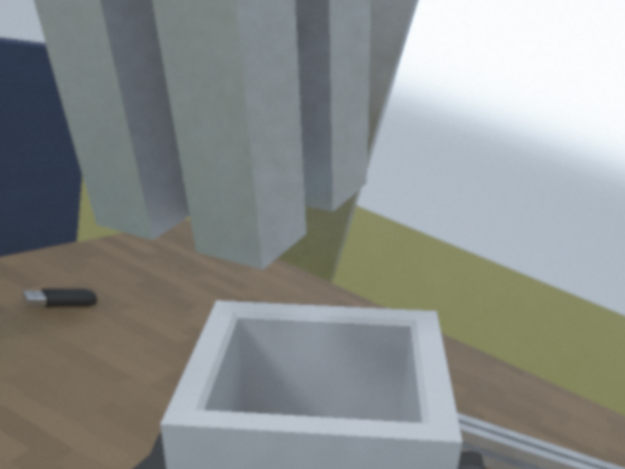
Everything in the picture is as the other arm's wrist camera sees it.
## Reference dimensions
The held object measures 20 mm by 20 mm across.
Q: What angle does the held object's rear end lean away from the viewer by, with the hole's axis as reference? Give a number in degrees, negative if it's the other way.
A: -8
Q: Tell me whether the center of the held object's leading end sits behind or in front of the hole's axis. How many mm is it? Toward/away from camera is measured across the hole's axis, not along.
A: 6.2 mm behind
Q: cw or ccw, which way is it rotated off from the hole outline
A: cw
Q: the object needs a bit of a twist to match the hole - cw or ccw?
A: ccw
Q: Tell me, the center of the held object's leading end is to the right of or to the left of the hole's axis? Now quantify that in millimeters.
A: 8.7 mm left
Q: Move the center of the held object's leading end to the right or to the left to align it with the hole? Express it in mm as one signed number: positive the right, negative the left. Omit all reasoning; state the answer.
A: 8.7
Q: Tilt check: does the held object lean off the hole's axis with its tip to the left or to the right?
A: Right
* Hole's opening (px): (318, 359)
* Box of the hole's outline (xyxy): [202, 313, 423, 419]
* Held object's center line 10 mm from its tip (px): (222, 98)
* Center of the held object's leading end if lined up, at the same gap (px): (323, 222)
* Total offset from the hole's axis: 10.6 mm
